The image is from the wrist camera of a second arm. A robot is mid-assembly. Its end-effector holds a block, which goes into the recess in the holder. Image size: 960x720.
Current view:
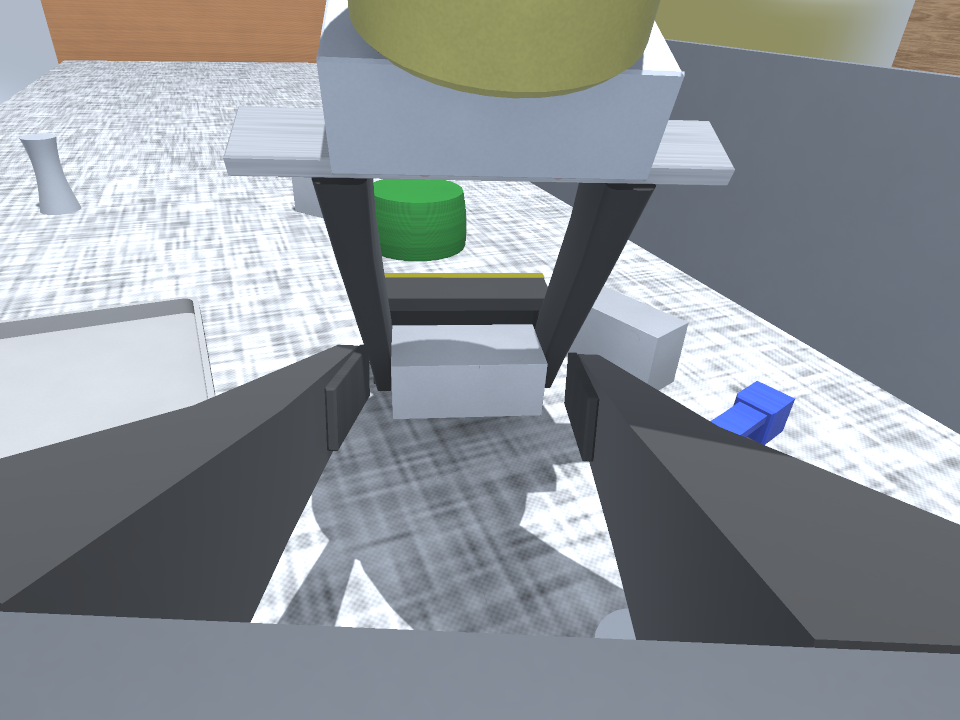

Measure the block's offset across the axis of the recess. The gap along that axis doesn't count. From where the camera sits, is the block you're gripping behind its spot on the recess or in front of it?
Behind
